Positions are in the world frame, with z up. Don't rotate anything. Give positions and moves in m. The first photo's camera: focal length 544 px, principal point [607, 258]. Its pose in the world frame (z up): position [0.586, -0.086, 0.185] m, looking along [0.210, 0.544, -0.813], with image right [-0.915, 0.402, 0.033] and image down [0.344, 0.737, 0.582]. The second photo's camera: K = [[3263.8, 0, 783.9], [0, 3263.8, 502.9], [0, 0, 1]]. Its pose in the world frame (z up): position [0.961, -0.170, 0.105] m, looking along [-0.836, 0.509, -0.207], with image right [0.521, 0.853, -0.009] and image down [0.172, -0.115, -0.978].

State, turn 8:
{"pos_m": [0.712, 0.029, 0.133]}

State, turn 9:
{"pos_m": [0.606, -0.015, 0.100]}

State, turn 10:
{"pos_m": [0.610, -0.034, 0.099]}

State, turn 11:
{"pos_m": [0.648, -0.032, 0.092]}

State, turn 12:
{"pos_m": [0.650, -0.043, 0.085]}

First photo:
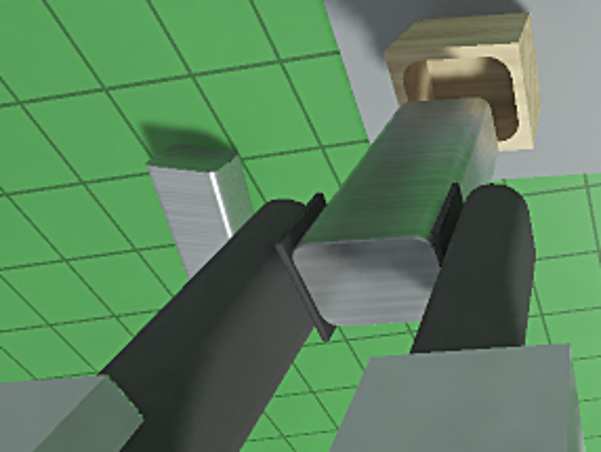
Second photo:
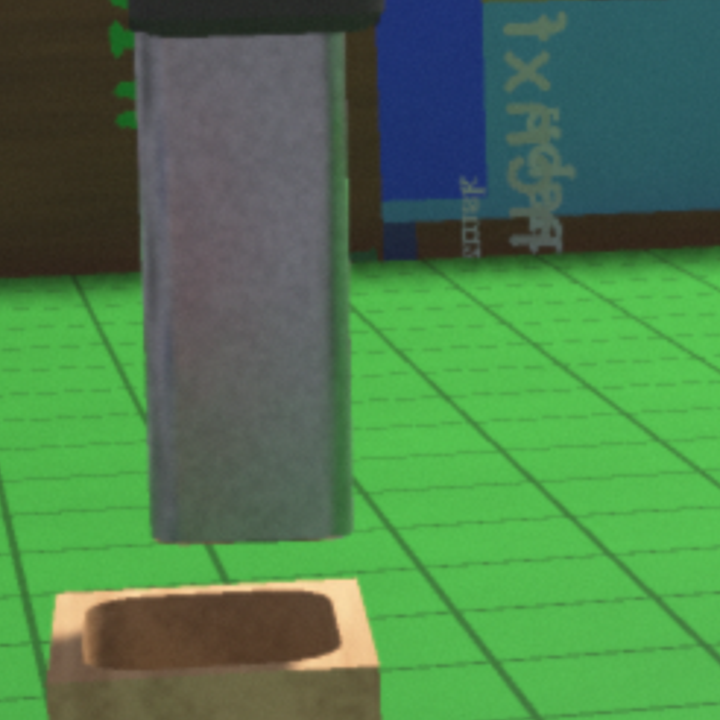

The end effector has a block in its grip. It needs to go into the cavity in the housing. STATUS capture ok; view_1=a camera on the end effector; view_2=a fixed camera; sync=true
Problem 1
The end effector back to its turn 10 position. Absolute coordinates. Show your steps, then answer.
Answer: Now at [0.650, -0.043, 0.085]
Move by [-0.040, 0.009, 0.014]
x: 0.650 - 0.040 = 0.610
y: -0.043 + 0.009 = -0.034
z: 0.085 + 0.014 = 0.099
So: [0.610, -0.034, 0.099]
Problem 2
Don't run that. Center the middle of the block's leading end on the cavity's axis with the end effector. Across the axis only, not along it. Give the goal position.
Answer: [0.646, -0.046, 0.085]
